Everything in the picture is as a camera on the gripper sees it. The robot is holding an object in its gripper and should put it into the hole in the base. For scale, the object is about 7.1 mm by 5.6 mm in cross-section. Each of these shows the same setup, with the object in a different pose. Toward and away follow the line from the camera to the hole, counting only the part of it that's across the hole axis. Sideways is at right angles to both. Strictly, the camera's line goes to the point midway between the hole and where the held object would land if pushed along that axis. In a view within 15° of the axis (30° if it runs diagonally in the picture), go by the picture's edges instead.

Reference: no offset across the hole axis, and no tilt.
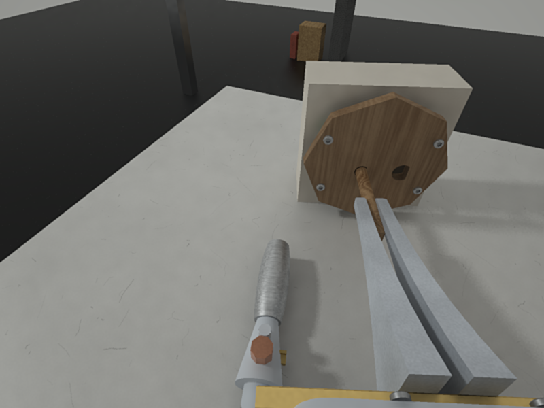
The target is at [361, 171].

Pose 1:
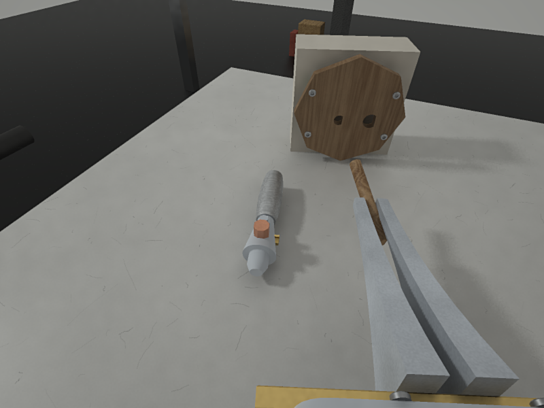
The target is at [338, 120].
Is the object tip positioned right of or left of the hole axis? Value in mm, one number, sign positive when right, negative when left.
+3.5
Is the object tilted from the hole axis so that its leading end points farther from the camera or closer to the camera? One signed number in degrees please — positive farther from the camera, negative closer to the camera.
-16.2
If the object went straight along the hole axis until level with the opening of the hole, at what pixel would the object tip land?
[340, 106]
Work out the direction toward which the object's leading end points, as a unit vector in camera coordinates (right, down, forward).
[-0.12, -0.84, 0.53]
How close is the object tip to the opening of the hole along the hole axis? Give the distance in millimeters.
69.7 mm

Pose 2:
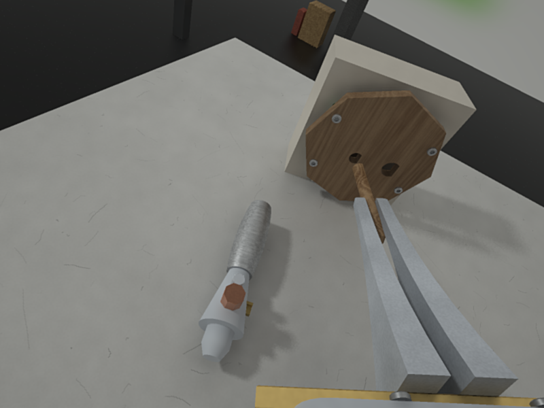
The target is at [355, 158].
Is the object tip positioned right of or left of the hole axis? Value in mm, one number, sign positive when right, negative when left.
+1.1
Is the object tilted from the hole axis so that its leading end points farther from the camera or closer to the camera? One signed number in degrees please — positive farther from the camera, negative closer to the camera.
-5.6
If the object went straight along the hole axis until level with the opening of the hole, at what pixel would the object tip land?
[357, 155]
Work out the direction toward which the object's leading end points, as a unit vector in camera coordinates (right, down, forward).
[-0.03, -0.77, 0.64]
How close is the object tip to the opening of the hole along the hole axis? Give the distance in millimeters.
11.1 mm

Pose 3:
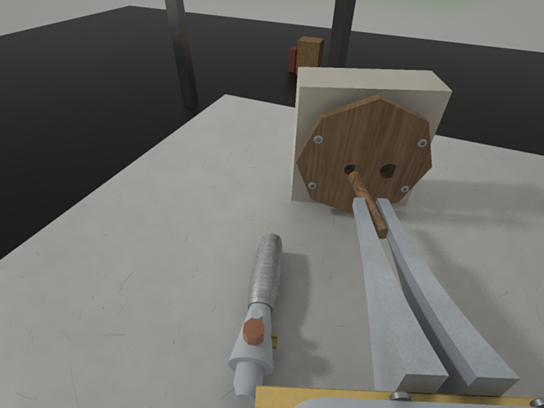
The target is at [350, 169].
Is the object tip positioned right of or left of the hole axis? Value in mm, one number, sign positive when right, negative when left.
+1.1
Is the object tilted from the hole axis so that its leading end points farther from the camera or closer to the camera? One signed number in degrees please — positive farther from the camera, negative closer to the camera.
+1.9
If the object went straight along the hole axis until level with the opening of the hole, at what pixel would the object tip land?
[351, 167]
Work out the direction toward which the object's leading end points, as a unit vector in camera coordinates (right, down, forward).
[-0.06, -0.61, 0.79]
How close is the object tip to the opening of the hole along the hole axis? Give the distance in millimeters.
9.5 mm

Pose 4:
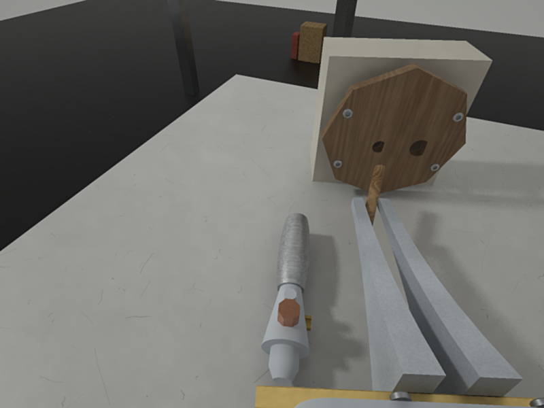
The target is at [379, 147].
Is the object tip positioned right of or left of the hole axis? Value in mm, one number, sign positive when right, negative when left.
-3.5
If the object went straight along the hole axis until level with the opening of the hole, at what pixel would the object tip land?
[376, 156]
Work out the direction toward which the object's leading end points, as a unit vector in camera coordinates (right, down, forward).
[0.35, -0.73, 0.59]
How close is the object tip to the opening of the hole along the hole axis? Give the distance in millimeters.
12.5 mm

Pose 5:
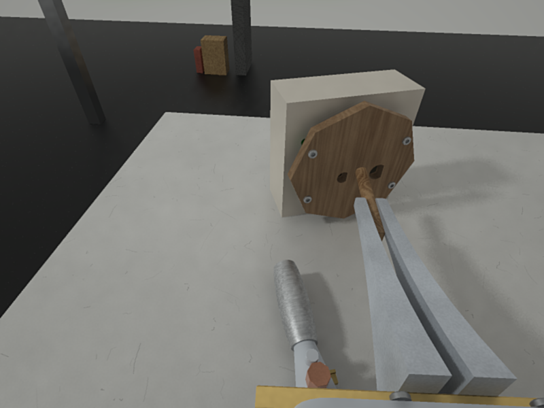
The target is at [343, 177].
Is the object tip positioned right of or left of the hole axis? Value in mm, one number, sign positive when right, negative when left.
+10.6
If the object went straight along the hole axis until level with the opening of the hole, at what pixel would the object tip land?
[355, 165]
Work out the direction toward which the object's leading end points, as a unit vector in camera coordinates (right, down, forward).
[0.04, -0.69, 0.72]
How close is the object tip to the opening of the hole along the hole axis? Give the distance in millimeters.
7.1 mm

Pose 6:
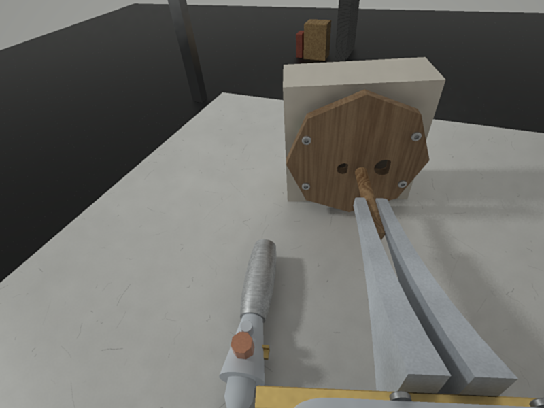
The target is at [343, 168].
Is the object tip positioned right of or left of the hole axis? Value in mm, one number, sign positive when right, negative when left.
+9.4
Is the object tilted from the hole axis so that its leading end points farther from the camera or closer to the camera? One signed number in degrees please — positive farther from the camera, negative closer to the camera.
0.0
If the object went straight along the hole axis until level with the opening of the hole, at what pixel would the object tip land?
[359, 167]
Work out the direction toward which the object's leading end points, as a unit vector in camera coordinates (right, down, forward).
[0.04, -0.69, 0.72]
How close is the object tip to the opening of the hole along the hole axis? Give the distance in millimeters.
3.7 mm

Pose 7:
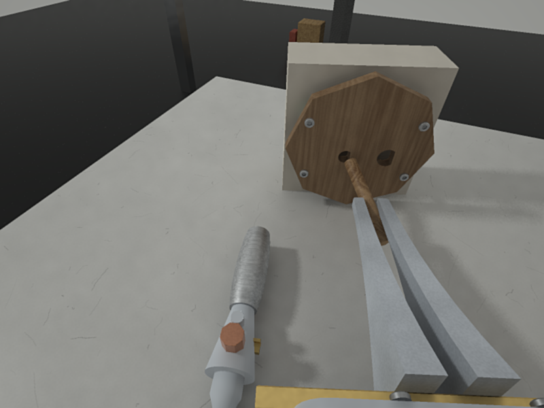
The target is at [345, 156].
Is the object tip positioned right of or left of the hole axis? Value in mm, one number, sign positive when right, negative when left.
+2.1
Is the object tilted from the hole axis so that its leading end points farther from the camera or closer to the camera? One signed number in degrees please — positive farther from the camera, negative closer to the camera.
-21.6
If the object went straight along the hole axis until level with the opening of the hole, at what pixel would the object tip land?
[349, 159]
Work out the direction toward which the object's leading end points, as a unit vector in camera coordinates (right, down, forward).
[-0.23, -0.86, 0.47]
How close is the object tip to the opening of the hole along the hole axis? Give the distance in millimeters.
2.3 mm
